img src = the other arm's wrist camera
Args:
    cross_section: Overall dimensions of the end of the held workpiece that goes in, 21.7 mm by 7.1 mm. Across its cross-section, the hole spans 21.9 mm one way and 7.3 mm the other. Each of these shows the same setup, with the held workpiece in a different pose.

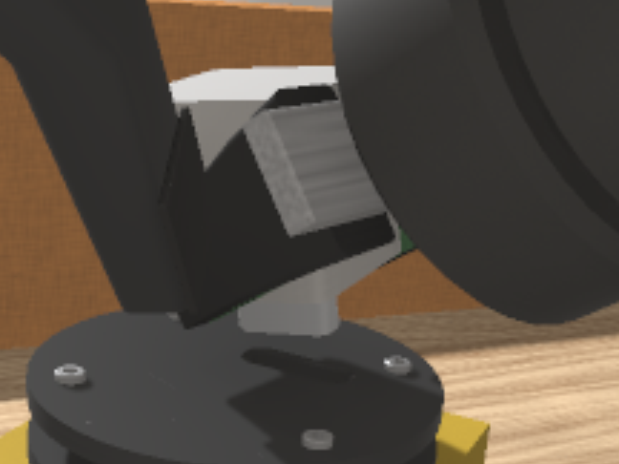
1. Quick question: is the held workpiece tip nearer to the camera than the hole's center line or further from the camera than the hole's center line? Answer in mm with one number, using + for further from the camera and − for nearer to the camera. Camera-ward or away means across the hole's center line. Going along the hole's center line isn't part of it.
5.0
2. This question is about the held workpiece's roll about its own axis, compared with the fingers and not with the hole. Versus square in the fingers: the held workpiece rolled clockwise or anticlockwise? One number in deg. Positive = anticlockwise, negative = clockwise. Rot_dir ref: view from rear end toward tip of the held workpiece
11
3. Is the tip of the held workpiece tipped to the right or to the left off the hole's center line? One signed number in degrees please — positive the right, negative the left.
13
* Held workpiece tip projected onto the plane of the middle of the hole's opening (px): [288, 354]
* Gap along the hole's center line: 5.9 mm

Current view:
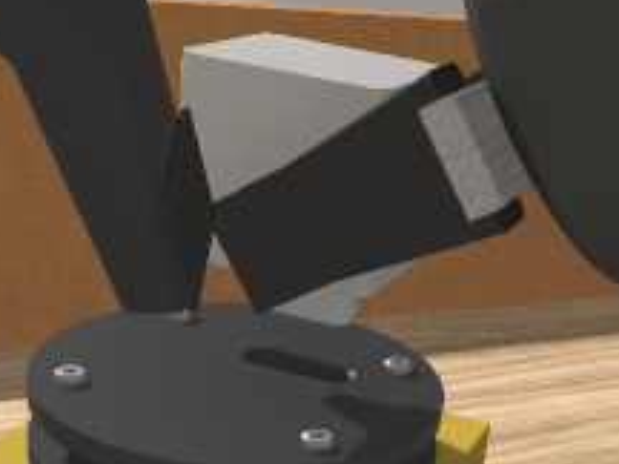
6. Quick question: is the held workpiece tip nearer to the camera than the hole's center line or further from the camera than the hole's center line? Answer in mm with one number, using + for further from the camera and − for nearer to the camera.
0.0
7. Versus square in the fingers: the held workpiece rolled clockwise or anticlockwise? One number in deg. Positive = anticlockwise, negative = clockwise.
0
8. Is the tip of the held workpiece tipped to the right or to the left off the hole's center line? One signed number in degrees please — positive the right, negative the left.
0
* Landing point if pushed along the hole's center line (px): [298, 364]
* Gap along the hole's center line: 11.7 mm

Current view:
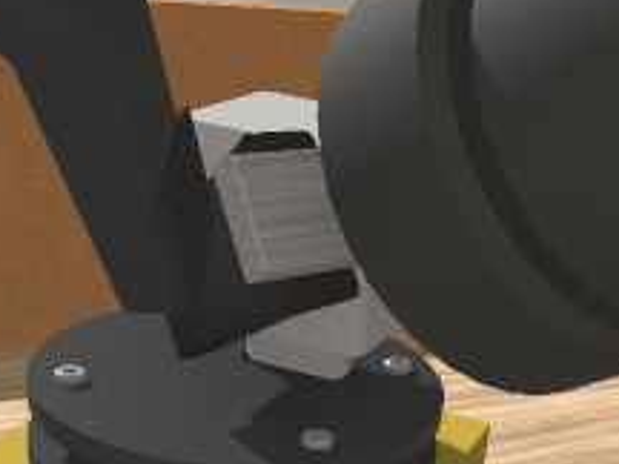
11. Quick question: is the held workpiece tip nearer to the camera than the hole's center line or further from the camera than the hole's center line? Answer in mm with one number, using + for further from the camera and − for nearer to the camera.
0.0
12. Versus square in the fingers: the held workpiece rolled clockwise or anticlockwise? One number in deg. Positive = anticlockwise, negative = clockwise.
28
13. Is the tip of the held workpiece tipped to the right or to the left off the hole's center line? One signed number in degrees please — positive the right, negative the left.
0
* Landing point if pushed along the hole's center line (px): [298, 364]
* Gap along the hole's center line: 0.2 mm

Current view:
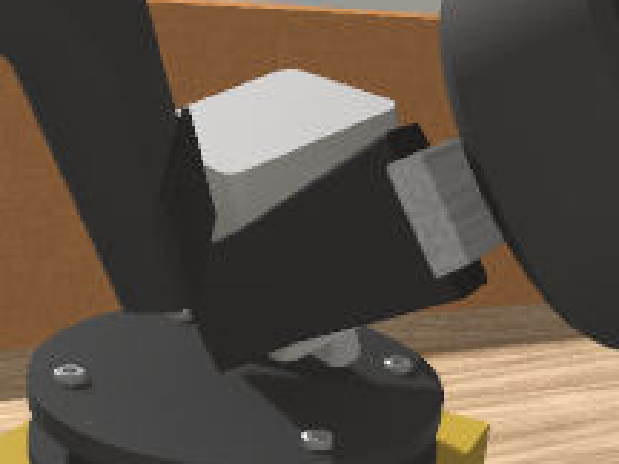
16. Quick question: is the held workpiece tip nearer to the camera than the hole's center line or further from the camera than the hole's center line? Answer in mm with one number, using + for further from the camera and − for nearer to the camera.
2.4
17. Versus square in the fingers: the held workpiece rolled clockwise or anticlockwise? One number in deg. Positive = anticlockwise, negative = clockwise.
-33
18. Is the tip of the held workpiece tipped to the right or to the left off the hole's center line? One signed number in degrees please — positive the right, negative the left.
17
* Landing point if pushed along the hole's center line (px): [321, 362]
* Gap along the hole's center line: 3.7 mm

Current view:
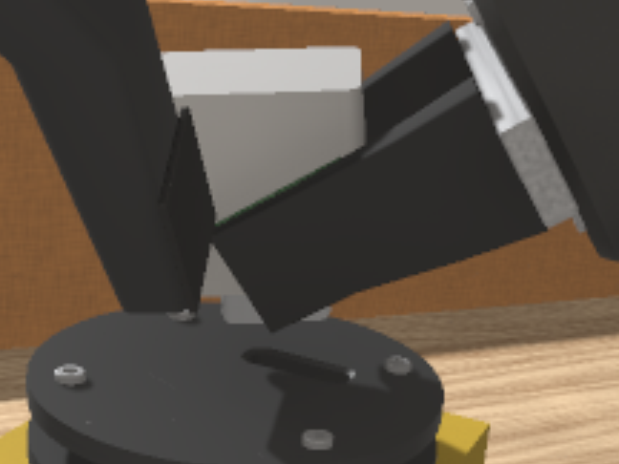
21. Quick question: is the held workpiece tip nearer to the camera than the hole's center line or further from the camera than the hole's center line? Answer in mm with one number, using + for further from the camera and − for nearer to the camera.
4.5
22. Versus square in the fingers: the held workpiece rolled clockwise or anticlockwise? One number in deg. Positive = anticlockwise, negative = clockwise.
0
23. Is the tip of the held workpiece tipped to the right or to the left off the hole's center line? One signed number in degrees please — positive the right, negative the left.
9
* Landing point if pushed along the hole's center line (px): [275, 354]
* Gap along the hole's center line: 8.7 mm

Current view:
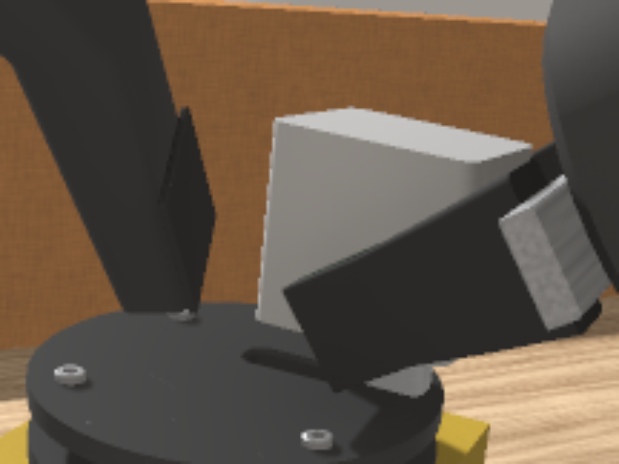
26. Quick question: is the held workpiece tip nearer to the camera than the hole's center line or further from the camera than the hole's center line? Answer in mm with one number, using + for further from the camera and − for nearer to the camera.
-7.0
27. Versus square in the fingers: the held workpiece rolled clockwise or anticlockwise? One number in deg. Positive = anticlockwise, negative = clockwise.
0
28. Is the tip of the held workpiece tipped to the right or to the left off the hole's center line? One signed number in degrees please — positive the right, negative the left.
-1
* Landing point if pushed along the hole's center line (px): [376, 385]
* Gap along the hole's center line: 1.1 mm

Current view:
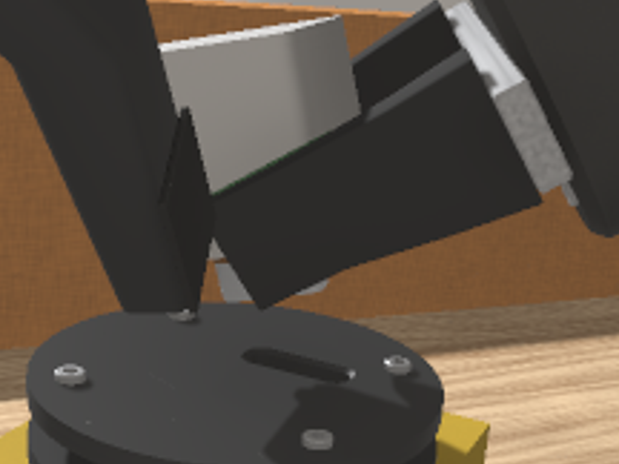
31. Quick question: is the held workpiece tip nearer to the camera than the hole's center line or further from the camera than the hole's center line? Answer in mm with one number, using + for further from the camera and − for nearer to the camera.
2.1
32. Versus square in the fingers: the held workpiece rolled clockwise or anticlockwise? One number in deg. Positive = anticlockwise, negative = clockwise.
-16
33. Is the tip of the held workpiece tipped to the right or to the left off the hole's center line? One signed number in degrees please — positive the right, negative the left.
16
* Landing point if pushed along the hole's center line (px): [272, 358]
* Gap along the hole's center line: 14.3 mm

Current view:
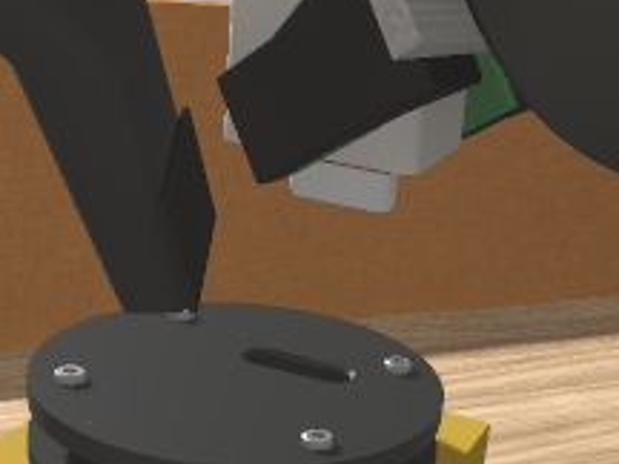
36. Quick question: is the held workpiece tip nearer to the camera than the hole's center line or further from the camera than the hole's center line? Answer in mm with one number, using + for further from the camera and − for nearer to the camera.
16.6
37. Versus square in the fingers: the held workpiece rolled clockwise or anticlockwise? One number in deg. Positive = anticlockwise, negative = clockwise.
20
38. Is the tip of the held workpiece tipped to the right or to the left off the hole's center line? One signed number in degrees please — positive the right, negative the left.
0
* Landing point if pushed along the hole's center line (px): [330, 337]
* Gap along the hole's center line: 30.8 mm
